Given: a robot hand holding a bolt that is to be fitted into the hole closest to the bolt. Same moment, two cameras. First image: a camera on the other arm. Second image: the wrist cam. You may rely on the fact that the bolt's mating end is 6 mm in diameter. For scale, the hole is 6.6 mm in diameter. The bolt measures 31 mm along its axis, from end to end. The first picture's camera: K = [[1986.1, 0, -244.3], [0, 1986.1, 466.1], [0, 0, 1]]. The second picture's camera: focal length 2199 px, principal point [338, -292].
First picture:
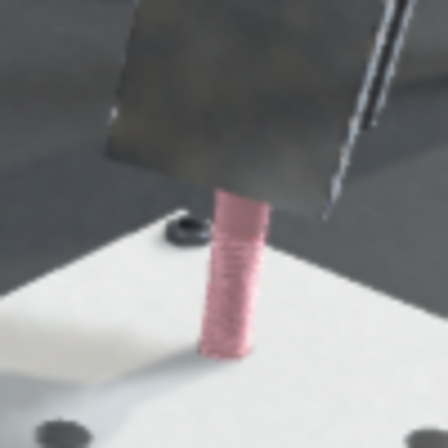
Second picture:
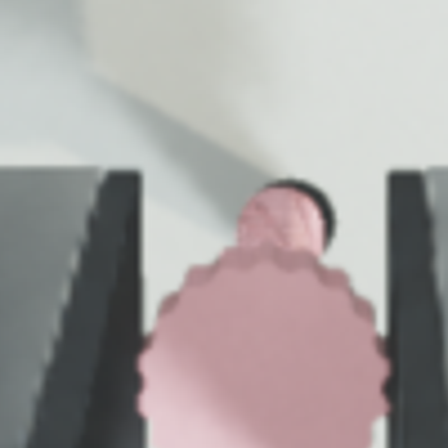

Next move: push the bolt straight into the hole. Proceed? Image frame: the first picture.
Not yet. Move the bolt 0.9 mm to the far side. Then guide it straight in.
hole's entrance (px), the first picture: [223, 346]
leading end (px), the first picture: [223, 349]
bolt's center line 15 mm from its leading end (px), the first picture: [239, 234]
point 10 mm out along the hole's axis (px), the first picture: [233, 271]
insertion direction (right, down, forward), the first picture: [0.02, 0.83, 0.56]
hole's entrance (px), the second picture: [291, 223]
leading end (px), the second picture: [279, 226]
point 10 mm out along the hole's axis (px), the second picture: [287, 266]
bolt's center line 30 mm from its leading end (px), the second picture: [264, 377]
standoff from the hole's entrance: 0.1 mm
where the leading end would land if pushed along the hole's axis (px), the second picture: [279, 226]
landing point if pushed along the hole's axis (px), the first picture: [223, 350]
